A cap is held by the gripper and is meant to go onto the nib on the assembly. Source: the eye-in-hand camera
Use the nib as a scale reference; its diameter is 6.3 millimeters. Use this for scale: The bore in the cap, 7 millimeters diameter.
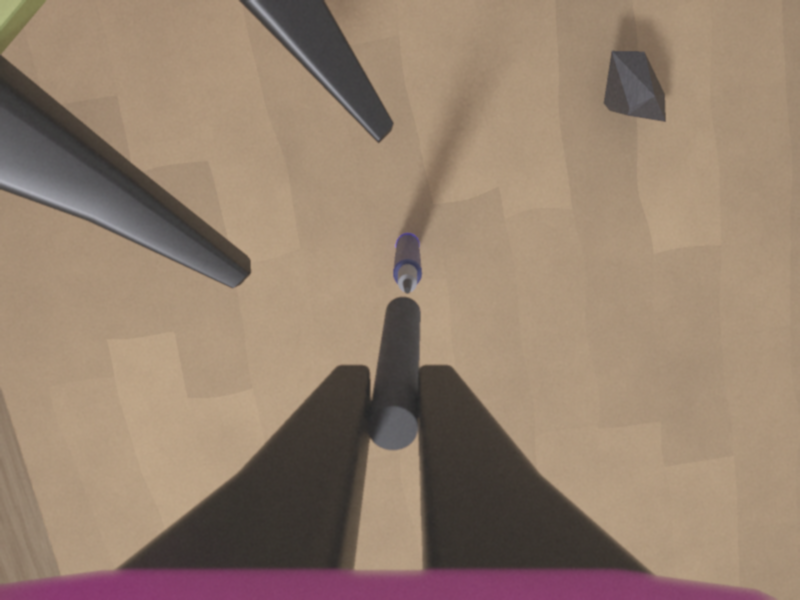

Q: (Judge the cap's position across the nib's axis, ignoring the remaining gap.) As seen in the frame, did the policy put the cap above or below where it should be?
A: Below
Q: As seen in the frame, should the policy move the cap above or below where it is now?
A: Above
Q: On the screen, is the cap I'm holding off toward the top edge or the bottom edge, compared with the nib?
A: bottom
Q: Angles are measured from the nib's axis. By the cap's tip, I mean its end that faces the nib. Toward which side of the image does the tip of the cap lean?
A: Right
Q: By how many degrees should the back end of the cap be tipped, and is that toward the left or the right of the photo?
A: 2°, toward the right.
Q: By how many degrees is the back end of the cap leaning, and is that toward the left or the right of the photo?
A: 2°, toward the left.
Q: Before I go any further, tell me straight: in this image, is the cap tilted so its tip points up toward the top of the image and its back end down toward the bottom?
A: Yes
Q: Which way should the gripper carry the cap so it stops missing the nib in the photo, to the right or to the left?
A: It should carry it to the right.
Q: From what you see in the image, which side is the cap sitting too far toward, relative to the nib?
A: The left
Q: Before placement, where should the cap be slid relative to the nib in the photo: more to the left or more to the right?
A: It should be slid more to the right.
